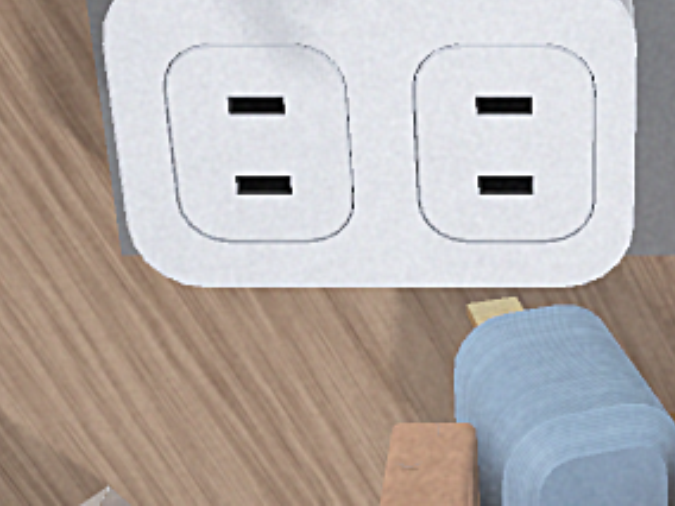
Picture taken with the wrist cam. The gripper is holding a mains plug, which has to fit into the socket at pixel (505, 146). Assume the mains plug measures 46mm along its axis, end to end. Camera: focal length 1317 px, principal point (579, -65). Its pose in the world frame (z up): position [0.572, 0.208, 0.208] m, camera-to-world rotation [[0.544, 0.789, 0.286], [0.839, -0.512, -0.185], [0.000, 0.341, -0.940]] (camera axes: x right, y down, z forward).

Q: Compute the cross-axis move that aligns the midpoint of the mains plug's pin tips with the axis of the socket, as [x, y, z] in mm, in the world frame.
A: [-12.8, 8.9, 0.0]

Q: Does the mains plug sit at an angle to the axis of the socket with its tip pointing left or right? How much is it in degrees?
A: 16 deg left

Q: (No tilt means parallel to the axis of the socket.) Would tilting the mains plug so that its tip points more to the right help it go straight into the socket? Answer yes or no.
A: yes

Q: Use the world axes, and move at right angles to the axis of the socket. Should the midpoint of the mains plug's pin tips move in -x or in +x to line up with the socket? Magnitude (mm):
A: 13 mm -x
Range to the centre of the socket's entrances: 18.7 cm

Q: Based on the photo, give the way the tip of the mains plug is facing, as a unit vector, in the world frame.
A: [-0.01, -0.34, -0.94]
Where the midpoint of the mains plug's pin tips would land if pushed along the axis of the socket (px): (503, 241)

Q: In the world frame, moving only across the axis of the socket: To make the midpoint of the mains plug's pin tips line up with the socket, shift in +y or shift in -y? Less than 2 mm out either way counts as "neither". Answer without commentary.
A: +y

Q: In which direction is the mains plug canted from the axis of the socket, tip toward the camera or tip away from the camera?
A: Away

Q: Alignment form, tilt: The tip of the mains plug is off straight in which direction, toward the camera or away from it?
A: The tip is off straight by 12° away from the camera.
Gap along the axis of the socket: 25 mm
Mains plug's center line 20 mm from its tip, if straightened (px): (481, 465)
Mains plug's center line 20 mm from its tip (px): (533, 432)

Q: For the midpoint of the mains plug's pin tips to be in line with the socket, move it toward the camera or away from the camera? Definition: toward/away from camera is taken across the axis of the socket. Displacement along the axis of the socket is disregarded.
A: Toward
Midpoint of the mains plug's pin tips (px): (492, 351)

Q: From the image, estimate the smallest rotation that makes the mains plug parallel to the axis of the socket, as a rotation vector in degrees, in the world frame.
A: [20, -1, 0]
